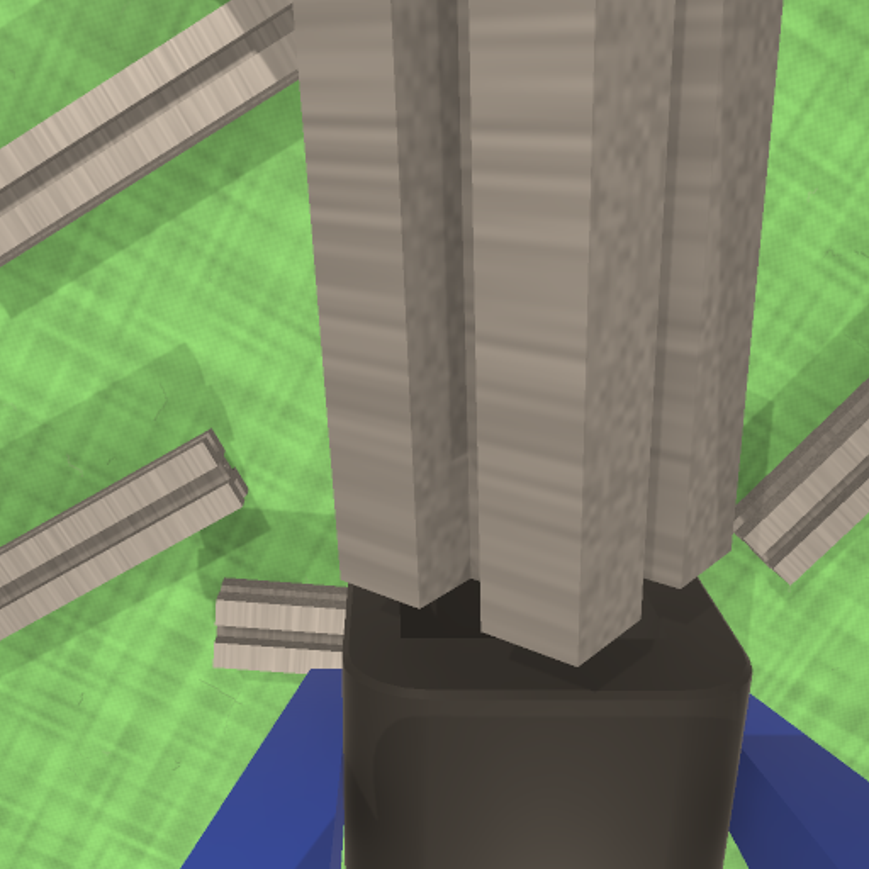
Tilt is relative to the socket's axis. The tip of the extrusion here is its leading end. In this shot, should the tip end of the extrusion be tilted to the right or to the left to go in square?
It should be tilted to the left.
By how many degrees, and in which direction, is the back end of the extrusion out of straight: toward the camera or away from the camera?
4°, toward the camera
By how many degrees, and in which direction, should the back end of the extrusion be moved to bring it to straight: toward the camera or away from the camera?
4°, away from the camera
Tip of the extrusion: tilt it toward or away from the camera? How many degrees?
Toward, 4°
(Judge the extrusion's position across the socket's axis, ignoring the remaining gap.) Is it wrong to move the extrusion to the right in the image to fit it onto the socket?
Yes
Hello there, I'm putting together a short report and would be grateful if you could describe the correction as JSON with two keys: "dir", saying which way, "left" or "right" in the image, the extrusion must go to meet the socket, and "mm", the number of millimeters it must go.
{"dir": "left", "mm": 1.2}
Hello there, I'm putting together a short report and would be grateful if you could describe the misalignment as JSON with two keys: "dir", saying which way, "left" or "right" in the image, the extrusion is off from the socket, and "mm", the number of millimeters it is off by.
{"dir": "right", "mm": 1.2}
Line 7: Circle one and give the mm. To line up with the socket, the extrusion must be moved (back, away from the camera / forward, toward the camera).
Back, away from the camera, 11.8 mm
